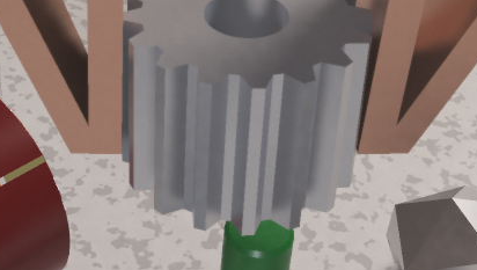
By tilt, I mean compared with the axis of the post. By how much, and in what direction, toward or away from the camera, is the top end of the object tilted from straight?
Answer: 3° away from the camera
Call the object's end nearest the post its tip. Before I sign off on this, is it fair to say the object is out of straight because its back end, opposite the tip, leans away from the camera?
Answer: Yes
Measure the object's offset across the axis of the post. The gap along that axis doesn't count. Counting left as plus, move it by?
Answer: -2.9 mm
